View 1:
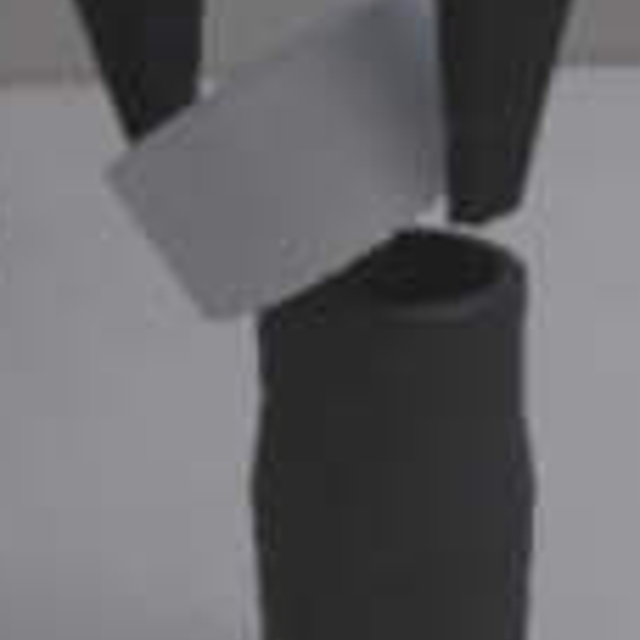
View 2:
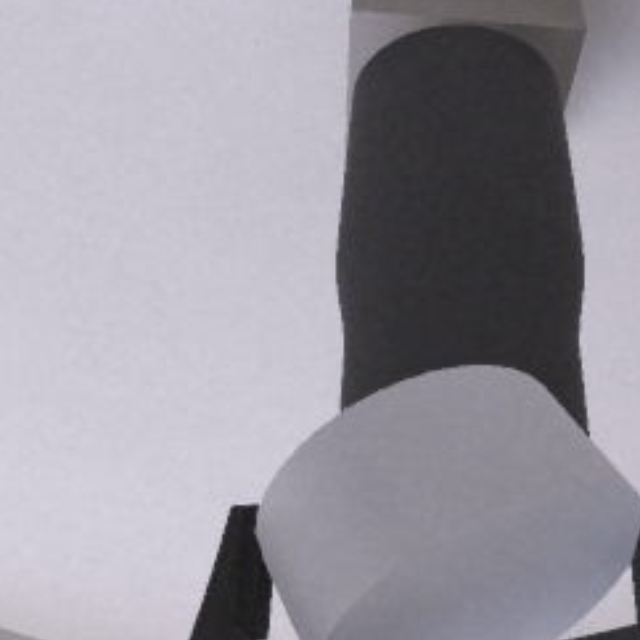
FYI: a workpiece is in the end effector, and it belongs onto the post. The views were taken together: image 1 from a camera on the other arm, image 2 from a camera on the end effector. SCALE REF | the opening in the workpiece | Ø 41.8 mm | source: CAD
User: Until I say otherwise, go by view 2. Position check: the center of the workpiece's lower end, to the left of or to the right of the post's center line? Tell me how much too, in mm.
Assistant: left, 7 mm
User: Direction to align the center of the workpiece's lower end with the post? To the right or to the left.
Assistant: right
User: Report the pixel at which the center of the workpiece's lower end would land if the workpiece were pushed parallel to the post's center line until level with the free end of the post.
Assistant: (416, 410)
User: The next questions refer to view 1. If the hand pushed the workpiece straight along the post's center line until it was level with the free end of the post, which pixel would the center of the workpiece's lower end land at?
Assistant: (351, 311)
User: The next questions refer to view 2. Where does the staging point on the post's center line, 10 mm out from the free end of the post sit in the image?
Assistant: (464, 514)
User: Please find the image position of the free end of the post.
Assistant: (463, 456)
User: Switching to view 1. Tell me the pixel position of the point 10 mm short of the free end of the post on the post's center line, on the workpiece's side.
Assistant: (389, 198)
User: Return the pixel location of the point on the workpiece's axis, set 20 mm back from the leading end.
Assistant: (260, 84)
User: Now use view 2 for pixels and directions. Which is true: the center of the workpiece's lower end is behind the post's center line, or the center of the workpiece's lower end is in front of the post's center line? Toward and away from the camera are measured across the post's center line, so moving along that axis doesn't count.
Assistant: in front
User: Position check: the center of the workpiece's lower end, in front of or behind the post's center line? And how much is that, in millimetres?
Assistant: in front, 18 mm
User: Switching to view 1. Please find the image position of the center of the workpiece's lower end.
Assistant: (348, 223)
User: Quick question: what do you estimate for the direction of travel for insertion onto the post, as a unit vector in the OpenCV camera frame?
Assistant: [-0.02, 0.85, 0.53]
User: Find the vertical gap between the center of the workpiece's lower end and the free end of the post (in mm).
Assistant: 12 mm
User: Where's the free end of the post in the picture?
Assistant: (390, 265)
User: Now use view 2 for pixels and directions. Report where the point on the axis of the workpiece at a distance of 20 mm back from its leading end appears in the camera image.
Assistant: (486, 599)
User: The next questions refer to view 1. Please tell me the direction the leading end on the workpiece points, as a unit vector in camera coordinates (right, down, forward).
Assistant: [0.50, 0.75, 0.42]
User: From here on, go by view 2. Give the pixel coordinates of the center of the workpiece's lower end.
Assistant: (414, 489)
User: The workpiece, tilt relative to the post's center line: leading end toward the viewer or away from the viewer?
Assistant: away
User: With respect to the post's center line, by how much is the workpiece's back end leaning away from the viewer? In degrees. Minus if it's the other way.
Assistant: -17
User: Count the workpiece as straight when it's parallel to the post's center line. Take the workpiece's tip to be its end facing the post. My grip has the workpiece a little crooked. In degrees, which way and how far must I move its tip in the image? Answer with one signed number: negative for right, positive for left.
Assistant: -27°
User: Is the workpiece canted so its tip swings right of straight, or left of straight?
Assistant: Left
